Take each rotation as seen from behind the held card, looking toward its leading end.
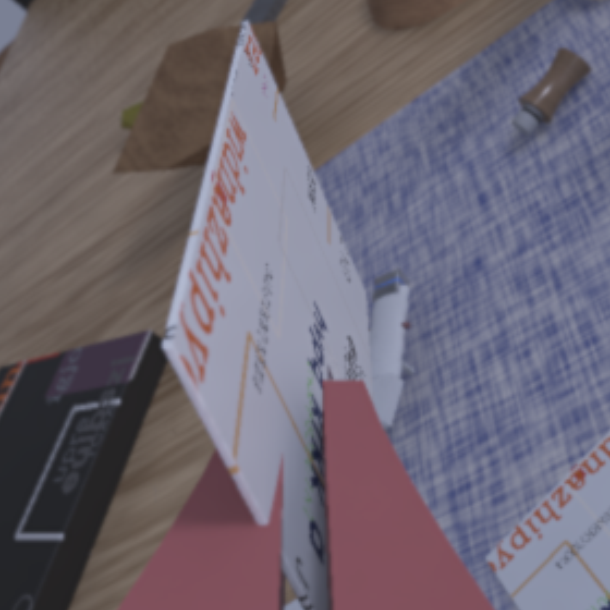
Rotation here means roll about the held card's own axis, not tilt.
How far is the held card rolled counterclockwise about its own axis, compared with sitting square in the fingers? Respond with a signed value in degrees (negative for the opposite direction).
21
